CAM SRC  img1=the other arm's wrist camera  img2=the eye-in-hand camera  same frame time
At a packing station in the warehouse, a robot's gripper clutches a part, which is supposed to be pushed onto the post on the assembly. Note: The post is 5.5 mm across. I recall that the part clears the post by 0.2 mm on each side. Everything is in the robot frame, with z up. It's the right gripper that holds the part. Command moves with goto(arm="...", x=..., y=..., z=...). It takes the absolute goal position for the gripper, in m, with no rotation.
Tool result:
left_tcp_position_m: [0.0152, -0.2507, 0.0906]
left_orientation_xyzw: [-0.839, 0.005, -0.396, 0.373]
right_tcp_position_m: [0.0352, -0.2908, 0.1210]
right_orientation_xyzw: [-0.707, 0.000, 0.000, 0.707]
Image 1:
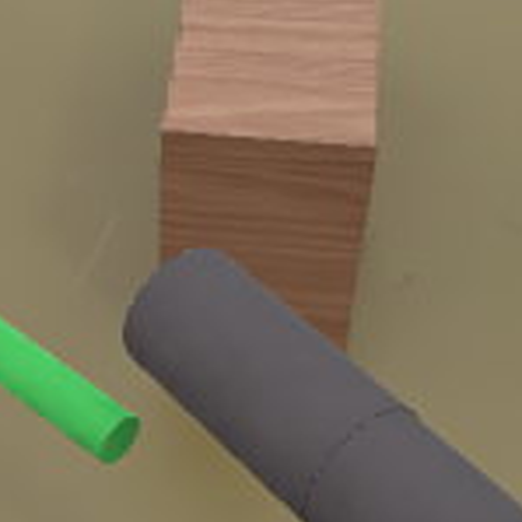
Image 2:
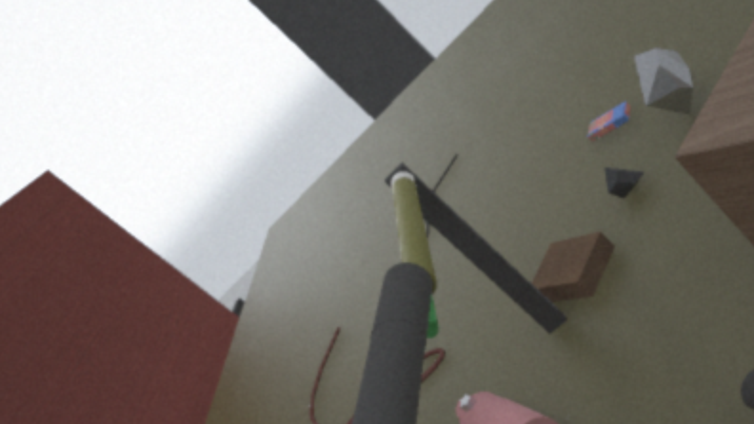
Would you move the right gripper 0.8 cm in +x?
goto(arm="right", x=0.0432, y=-0.2908, z=0.1210)
